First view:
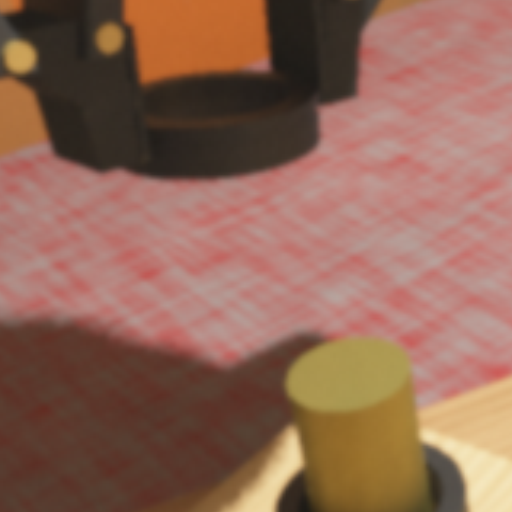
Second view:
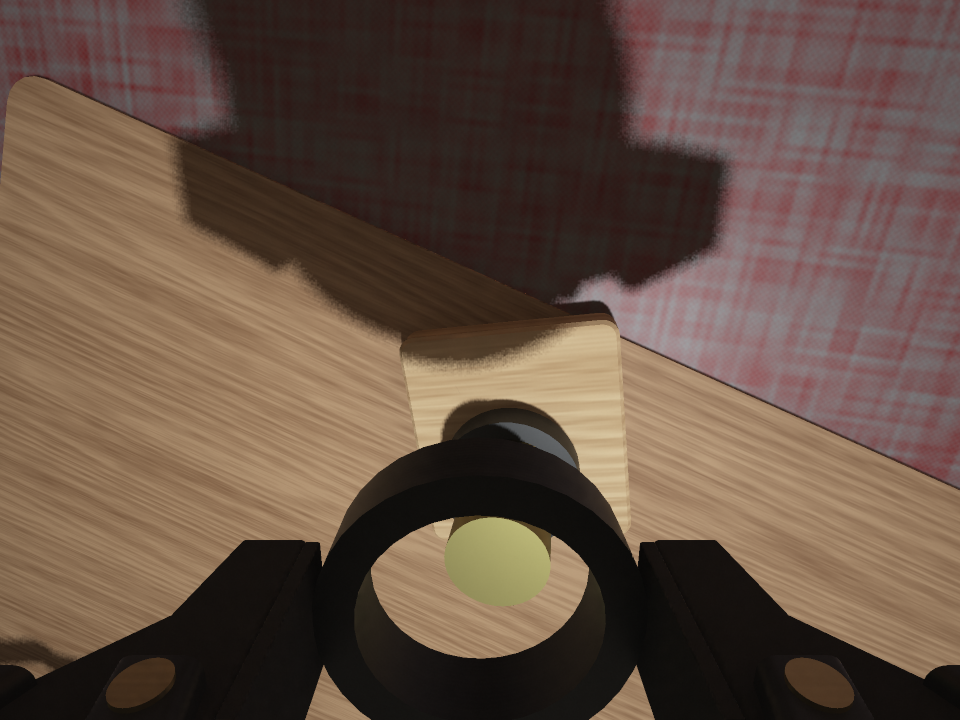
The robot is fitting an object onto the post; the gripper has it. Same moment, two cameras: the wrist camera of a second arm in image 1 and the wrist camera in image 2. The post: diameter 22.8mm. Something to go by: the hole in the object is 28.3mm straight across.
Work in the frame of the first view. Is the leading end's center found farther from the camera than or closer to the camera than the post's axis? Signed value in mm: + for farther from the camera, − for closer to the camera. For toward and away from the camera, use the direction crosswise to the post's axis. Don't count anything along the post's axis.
25.6

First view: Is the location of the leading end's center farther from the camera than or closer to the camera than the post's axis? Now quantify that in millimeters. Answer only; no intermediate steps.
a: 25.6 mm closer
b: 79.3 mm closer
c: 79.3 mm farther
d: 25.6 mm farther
d

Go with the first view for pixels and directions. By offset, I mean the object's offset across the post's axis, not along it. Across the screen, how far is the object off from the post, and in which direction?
15.5 mm to the left

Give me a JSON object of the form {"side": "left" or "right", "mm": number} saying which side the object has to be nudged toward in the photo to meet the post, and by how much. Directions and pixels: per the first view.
{"side": "right", "mm": 15.5}

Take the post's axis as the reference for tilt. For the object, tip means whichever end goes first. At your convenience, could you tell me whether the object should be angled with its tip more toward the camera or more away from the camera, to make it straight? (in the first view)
Away

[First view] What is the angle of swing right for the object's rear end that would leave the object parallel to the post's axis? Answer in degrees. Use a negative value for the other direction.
-5
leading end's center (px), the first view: (218,146)
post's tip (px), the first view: (349,372)
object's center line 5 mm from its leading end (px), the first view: (215,121)
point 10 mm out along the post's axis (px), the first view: (341,327)
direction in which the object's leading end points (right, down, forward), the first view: [0.02, 0.94, 0.33]
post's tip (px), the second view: (496,563)
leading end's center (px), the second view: (479,570)
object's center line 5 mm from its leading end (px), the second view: (479,597)
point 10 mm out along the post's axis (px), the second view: (491,597)
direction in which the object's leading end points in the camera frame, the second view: [0.00, -0.28, 0.96]
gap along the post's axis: 37.9 mm
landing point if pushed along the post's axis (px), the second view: (506,437)
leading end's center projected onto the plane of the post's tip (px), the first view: (253,317)
